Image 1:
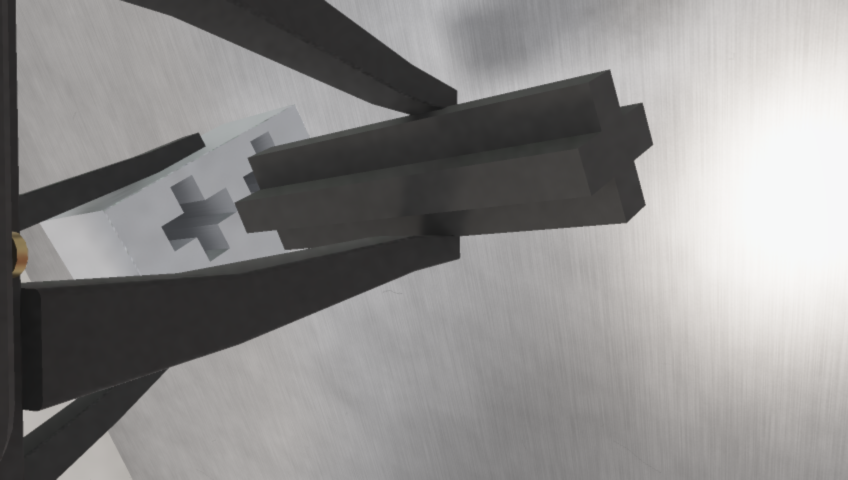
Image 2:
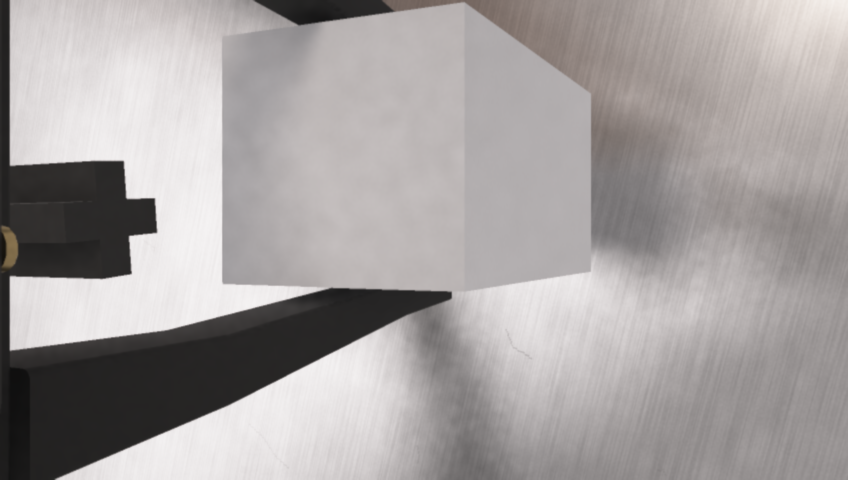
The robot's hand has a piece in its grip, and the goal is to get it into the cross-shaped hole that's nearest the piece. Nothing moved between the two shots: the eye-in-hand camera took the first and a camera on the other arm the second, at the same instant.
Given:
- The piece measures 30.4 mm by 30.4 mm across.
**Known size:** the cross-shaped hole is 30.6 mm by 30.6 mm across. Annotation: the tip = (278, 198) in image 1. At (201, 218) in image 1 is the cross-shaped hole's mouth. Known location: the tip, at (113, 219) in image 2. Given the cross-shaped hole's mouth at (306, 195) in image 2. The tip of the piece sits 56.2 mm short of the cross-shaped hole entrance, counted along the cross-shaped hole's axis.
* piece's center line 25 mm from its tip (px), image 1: (331, 190)
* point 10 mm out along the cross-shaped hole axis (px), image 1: (216, 216)
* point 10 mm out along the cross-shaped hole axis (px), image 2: (271, 196)
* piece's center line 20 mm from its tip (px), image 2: (59, 219)
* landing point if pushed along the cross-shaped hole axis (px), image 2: (292, 216)
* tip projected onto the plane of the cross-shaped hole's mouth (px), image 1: (182, 213)

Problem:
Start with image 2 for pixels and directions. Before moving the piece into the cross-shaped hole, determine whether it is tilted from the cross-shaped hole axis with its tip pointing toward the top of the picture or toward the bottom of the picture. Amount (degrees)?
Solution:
0°

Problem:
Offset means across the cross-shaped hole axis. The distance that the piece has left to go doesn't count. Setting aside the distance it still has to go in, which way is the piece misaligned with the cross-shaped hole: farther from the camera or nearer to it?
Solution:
Nearer

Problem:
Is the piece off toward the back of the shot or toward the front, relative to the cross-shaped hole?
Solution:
Toward the front

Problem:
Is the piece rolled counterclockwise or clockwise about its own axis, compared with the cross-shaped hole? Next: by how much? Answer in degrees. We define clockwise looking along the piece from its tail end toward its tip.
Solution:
5° clockwise

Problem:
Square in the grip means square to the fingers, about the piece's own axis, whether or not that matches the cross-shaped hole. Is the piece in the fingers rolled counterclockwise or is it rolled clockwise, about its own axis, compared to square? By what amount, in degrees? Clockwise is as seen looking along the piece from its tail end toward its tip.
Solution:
24° counterclockwise

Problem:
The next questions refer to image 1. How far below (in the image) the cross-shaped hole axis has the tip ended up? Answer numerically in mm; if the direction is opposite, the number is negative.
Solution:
-2.8

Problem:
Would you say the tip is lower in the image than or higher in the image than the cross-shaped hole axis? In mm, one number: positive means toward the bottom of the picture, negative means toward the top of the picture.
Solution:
-2.8
